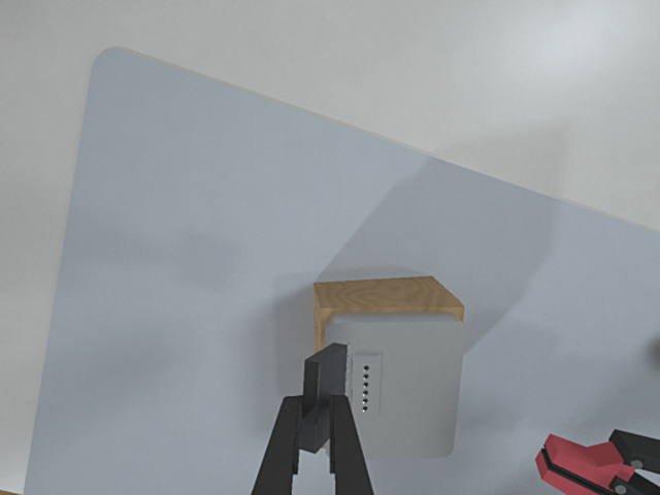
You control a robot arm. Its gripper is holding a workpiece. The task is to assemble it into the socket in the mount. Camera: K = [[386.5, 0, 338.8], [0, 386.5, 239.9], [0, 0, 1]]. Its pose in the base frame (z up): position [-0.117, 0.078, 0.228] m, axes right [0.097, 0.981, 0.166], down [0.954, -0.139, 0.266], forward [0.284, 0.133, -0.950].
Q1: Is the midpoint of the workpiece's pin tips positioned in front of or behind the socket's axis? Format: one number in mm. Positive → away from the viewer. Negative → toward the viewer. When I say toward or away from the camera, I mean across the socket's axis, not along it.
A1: -35.4
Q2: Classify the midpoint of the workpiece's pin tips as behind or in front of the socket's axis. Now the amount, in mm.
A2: 35.4 mm in front
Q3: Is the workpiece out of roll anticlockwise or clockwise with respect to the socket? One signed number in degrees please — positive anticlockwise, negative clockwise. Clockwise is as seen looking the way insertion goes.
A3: 0
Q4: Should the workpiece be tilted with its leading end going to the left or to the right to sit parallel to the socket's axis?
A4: left
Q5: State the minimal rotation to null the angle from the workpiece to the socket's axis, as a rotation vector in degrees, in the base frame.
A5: [-24, 17, 2]
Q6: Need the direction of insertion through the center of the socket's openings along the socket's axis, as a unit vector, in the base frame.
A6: [0.01, 0.13, -0.99]
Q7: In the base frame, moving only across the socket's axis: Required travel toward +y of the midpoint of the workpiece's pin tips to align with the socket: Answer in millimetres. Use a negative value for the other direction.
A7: 8.7
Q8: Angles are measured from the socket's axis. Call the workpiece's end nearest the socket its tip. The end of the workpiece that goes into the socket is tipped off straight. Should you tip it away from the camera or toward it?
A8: toward
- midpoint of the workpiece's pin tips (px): [347, 375]
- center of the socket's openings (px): [365, 389]
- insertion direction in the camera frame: [-0.03, -0.27, 0.96]
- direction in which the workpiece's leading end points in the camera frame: [0.40, 0.00, 0.92]
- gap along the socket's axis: 36.3 mm
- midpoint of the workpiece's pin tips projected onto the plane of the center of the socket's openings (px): [343, 332]
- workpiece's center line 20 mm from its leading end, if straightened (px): [350, 407]
